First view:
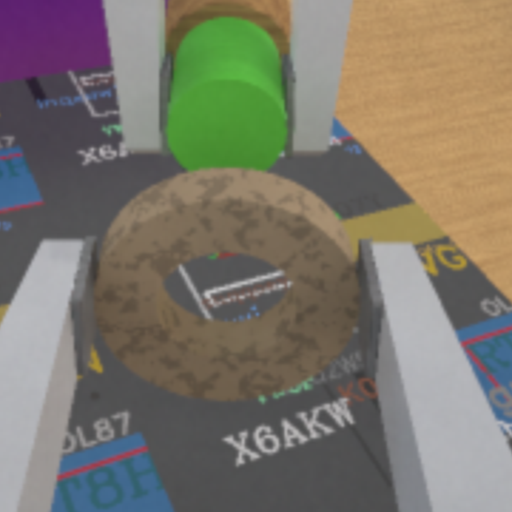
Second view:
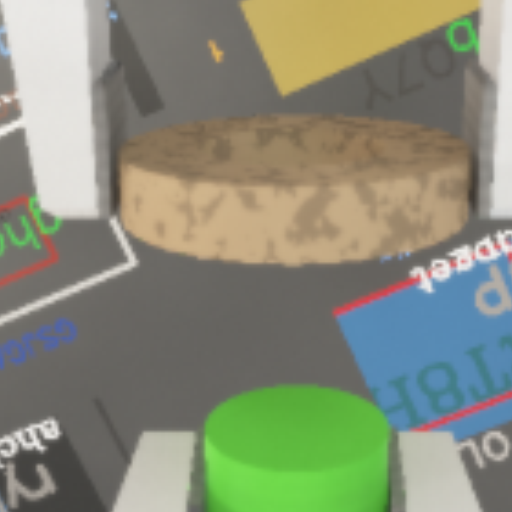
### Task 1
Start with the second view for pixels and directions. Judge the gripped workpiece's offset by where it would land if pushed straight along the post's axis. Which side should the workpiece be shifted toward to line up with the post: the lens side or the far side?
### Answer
the lens side
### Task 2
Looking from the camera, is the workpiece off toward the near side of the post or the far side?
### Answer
Far side
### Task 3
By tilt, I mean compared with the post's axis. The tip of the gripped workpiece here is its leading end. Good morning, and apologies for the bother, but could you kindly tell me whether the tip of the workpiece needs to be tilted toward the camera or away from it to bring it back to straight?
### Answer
Away
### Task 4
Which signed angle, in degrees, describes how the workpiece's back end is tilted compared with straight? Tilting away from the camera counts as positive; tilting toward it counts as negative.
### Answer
+2°
